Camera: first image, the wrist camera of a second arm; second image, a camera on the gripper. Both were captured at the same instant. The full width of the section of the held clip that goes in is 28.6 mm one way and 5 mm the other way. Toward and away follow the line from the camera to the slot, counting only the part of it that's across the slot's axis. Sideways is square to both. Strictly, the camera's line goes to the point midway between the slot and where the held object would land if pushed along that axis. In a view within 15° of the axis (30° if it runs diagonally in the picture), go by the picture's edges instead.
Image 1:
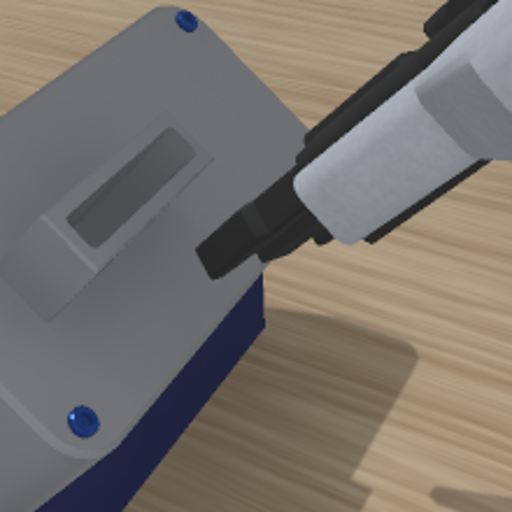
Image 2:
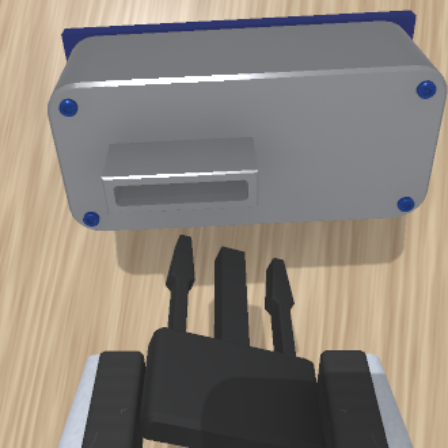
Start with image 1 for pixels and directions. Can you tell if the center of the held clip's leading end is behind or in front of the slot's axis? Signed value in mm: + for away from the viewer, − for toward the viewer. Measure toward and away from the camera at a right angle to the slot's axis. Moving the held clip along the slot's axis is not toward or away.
+10.6
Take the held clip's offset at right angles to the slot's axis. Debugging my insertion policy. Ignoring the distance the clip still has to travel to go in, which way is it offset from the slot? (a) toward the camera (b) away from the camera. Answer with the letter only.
b
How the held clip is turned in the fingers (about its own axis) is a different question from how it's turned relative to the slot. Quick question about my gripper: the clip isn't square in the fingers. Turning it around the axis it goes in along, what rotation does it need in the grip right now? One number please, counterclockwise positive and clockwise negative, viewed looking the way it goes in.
20.3°
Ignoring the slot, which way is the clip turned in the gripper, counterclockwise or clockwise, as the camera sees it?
It's turned clockwise in the gripper.
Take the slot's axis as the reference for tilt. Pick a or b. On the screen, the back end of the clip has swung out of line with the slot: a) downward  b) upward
a
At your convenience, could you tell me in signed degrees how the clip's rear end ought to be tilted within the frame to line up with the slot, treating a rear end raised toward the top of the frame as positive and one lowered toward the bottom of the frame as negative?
+2.1°
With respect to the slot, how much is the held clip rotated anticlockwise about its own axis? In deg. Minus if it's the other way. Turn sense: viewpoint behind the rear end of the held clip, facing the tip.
-21.0
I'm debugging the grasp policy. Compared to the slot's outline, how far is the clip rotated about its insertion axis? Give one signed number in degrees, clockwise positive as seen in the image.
21.0°
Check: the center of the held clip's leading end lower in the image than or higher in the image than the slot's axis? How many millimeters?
lower, 18.2 mm
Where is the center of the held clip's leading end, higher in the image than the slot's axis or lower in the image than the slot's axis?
lower
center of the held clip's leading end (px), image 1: (264,245)
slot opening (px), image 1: (135,184)
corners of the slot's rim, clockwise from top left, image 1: (63,218), (171,124), (198,153), (95,251)
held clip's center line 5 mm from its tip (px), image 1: (287,228)
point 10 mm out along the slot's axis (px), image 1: (176,140)
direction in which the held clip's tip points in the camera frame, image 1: [-0.52, 0.45, 0.72]
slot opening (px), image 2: (181,193)
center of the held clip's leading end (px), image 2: (229,254)
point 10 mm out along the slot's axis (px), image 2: (180,224)
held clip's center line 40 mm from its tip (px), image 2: (233,426)
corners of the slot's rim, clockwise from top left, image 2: (112,186), (248,179), (248,200), (116,206)
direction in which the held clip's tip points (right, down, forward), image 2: [0.02, -0.55, 0.83]
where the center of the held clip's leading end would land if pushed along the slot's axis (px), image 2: (229,252)
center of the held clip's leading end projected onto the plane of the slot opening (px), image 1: (262,247)
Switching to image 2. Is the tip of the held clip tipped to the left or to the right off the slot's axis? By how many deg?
right, 2.0°
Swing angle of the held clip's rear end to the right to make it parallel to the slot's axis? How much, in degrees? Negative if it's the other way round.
+2.0
